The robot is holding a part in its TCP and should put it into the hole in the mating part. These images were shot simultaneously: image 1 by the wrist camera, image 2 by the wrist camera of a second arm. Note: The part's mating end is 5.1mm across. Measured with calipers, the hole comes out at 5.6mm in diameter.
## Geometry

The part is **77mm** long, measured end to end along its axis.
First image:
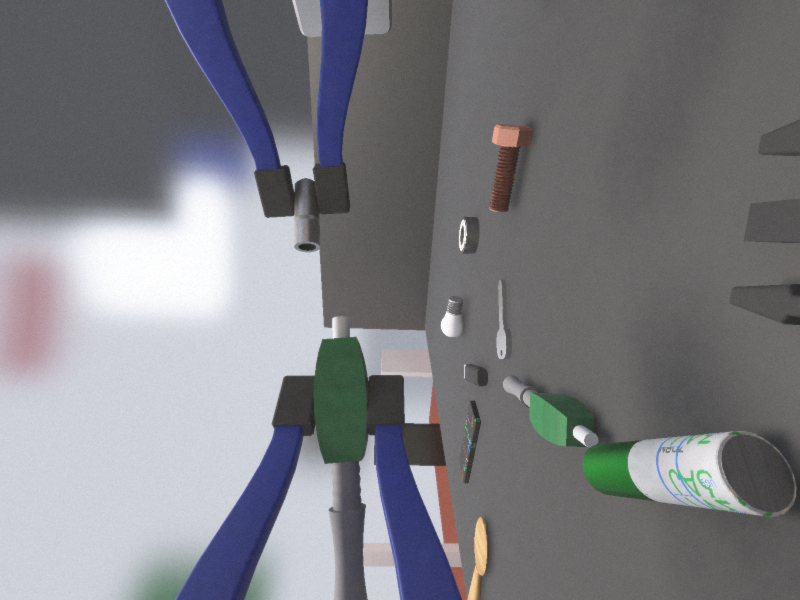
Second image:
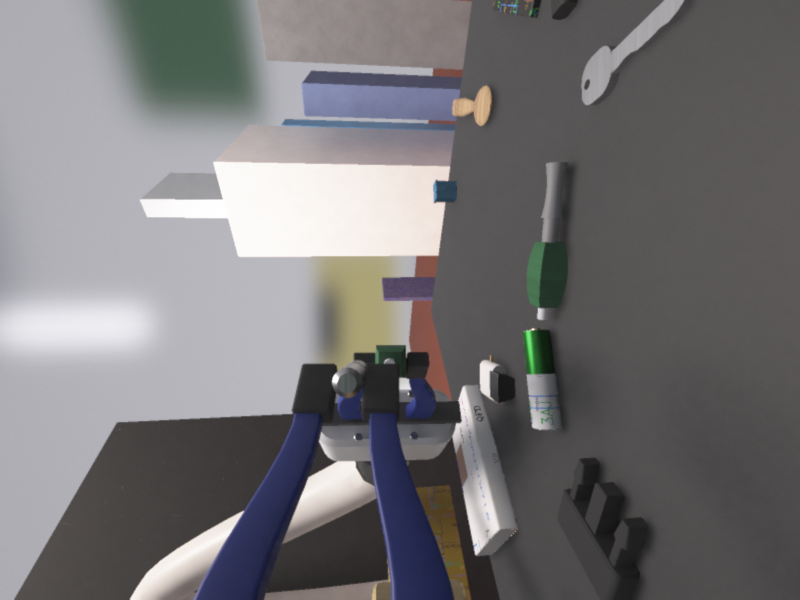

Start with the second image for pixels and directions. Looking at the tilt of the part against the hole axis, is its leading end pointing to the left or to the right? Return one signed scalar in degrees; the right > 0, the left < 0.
0
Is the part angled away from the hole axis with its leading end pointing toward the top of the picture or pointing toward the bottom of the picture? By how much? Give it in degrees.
0 deg
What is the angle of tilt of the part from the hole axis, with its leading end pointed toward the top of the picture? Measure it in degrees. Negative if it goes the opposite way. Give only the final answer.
0
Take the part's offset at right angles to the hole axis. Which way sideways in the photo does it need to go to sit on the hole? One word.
left
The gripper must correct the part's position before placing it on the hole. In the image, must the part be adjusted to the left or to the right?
To the left
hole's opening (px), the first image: (307, 247)
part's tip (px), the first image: (340, 318)
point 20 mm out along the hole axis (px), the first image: (307, 306)
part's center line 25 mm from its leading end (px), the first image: (343, 403)
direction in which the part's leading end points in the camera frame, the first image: [-0.08, -0.96, 0.28]
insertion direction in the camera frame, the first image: [-0.08, -0.96, 0.28]
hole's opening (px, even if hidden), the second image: (357, 372)
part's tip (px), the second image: (389, 366)
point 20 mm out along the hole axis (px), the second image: (363, 366)
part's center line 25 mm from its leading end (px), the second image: (391, 360)
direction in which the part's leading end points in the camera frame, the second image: [0.00, -0.08, -1.00]
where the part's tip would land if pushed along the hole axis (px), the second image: (387, 373)
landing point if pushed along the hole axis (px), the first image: (338, 244)
